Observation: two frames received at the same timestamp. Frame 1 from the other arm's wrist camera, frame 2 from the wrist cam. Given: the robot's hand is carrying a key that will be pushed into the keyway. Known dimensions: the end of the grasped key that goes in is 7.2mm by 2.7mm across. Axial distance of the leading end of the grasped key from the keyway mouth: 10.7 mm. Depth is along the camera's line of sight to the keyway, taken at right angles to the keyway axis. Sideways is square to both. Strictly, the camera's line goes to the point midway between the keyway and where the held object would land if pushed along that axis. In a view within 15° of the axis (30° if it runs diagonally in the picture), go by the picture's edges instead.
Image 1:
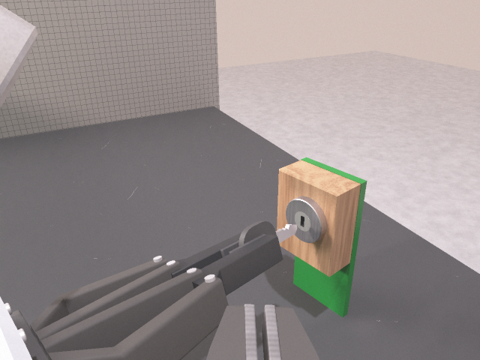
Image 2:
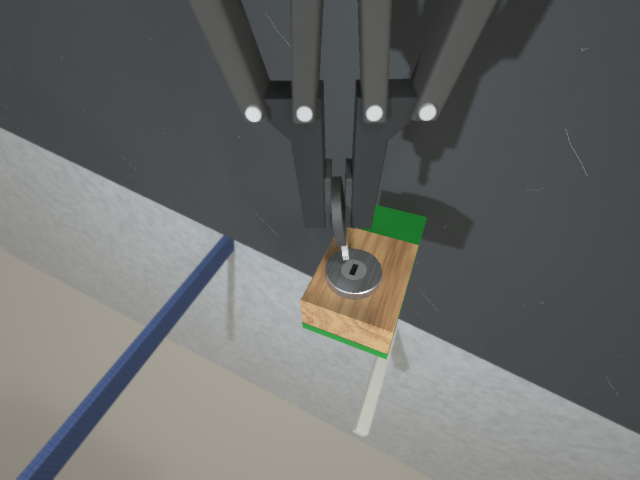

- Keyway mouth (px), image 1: x=302, y=221
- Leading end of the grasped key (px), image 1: x=295, y=226
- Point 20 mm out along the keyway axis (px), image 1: x=279, y=233
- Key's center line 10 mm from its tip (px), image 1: x=284, y=232
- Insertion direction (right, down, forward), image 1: [0.76, -0.30, 0.57]
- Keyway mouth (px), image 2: x=353, y=269
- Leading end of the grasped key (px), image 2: x=346, y=258
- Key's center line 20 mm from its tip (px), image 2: x=342, y=231
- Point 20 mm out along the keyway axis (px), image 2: x=355, y=243
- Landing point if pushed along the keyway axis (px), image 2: x=345, y=271
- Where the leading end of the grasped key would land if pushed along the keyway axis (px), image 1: x=307, y=219
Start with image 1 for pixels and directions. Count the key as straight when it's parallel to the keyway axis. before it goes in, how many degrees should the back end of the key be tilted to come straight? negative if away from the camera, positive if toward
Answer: -7°
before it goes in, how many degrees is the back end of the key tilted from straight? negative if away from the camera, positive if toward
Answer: +7°
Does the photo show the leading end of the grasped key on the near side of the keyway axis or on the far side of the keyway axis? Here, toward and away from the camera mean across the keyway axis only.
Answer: Near side
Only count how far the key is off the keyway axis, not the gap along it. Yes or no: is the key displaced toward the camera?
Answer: Yes
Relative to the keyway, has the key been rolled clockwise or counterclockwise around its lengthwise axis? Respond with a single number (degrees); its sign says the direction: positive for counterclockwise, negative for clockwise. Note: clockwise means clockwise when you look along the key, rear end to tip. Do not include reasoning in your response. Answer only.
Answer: 20
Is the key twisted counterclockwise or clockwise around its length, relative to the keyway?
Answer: Counterclockwise
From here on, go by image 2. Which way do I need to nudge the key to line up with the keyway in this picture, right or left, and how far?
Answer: Right, 4.2 mm
